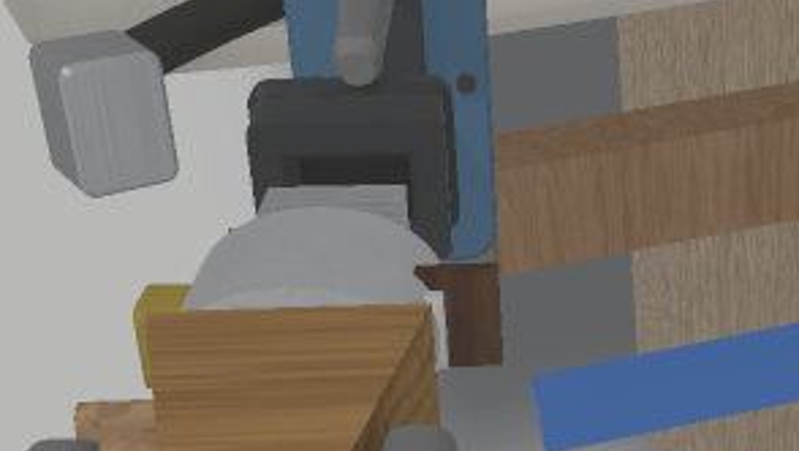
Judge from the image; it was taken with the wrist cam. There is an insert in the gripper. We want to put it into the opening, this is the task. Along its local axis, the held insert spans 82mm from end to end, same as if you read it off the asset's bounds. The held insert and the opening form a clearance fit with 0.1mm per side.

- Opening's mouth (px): x=351, y=193
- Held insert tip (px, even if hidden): x=343, y=218
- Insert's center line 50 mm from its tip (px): x=300, y=363
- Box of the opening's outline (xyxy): [286, 157, 414, 229]
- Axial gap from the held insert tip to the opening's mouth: 26 mm
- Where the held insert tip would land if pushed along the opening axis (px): x=351, y=165
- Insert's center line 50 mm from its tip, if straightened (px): x=319, y=364
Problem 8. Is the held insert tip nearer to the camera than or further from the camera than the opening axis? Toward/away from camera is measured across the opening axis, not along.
Nearer
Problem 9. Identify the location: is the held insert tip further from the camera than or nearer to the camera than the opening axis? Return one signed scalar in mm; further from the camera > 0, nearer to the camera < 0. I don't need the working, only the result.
-4
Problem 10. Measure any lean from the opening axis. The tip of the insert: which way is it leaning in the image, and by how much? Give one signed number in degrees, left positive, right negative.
-2°
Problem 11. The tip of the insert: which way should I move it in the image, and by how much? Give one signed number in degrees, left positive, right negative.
2°
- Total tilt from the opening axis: 2°
